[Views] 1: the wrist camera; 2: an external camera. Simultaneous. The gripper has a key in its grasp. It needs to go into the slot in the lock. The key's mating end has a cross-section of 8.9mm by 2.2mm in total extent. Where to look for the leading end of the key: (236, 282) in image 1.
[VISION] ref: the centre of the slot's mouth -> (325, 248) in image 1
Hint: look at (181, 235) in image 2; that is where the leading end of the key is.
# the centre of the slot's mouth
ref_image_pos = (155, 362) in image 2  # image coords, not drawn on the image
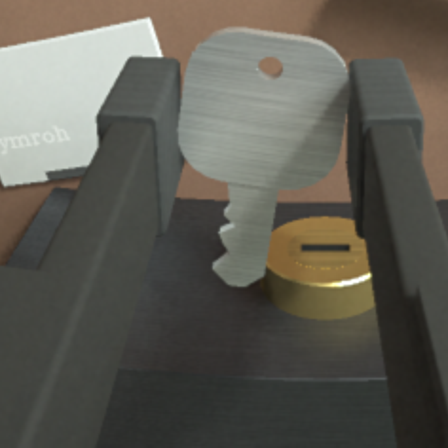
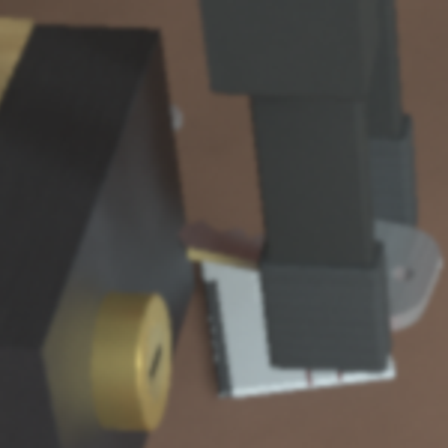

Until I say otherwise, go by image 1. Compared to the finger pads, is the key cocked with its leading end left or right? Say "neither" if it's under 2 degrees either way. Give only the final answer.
left
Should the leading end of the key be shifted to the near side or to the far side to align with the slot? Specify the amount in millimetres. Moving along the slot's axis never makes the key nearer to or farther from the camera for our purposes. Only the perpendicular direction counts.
17 mm to the far side
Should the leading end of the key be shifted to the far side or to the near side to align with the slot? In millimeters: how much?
17 mm to the far side
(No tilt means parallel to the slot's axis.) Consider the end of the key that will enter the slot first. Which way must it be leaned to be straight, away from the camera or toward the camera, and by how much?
Away from the camera, 4°
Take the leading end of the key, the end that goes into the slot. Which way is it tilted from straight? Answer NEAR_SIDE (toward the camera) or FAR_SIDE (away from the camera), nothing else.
NEAR_SIDE
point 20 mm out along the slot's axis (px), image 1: (327, 162)
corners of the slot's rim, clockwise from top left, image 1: (301, 244), (349, 244), (350, 251), (300, 251)
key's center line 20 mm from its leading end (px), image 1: (251, 187)
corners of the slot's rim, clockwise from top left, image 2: (159, 340), (161, 352), (151, 384), (149, 373)
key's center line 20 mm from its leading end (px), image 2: (285, 256)
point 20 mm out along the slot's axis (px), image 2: (262, 368)
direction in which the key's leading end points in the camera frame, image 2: [-0.97, -0.21, 0.14]
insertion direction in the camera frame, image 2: [-0.99, -0.06, 0.10]
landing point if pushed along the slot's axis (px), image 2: (161, 234)
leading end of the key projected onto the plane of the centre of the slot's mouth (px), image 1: (237, 298)
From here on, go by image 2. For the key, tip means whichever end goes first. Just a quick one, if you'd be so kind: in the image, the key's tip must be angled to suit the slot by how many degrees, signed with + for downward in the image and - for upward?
+9°
